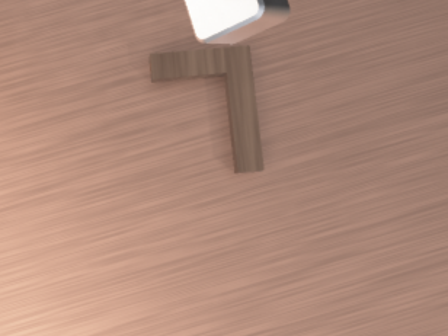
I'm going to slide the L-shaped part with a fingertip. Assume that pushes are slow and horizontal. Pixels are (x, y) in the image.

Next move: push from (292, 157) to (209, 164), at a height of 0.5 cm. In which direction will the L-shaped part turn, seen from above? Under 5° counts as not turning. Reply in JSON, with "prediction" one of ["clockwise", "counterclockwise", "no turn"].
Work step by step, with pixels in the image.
In the image, it goes mostly left.
The center of mass is at (221, 93).
The push's line passes below the center of mass.
Pushing left, below the center of mass, turns it clockwise.
Answer: {"prediction": "clockwise"}
